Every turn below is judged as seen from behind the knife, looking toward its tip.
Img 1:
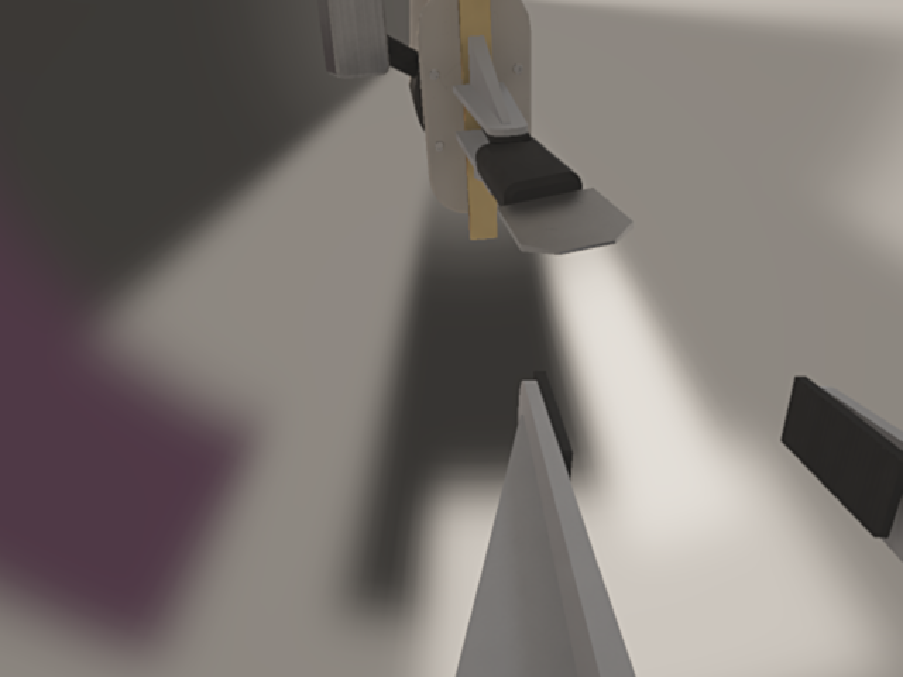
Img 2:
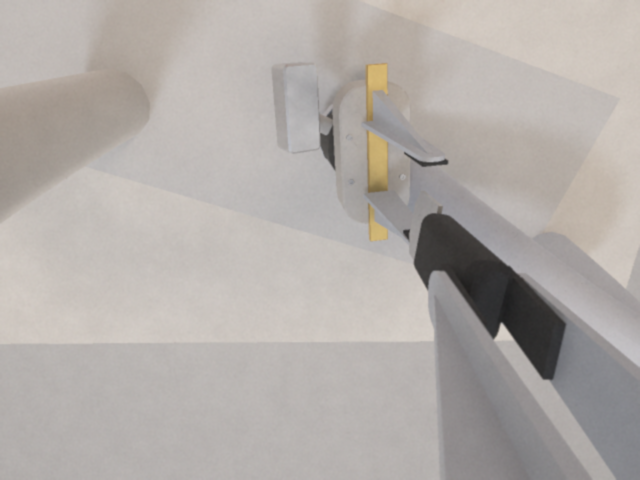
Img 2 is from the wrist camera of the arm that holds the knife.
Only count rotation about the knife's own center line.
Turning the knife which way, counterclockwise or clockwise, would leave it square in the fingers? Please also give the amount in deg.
counterclockwise, 6°
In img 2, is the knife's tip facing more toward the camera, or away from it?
away
